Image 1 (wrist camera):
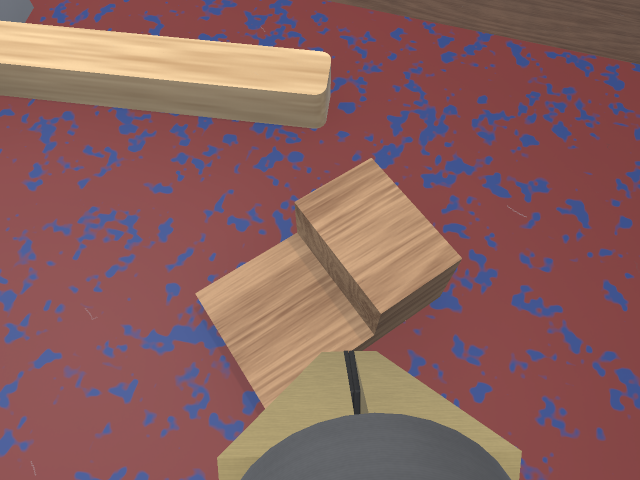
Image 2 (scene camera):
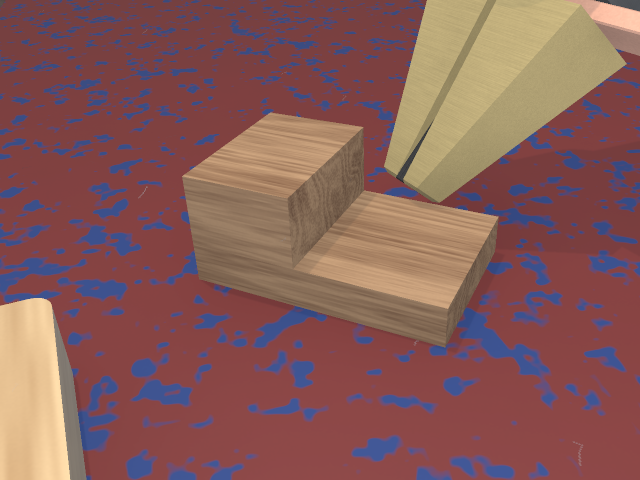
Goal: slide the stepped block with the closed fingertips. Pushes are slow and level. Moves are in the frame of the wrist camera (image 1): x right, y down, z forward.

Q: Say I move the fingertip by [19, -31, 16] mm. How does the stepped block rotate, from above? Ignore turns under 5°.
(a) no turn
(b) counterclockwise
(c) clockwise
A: b
